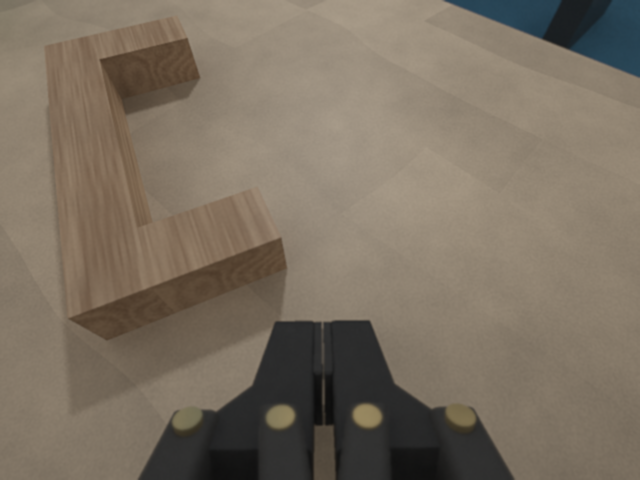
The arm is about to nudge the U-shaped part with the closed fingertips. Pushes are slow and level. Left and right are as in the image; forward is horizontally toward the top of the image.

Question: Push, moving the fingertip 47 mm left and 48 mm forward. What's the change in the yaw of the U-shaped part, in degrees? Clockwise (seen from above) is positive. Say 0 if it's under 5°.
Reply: 0

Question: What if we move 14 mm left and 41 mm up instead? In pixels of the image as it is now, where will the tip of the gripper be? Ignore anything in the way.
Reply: [231, 274]

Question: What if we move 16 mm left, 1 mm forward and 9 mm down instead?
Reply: [263, 350]

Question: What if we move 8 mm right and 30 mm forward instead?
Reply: [350, 243]

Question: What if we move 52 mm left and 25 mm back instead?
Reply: [86, 461]

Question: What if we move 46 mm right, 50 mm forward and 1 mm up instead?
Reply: [463, 188]
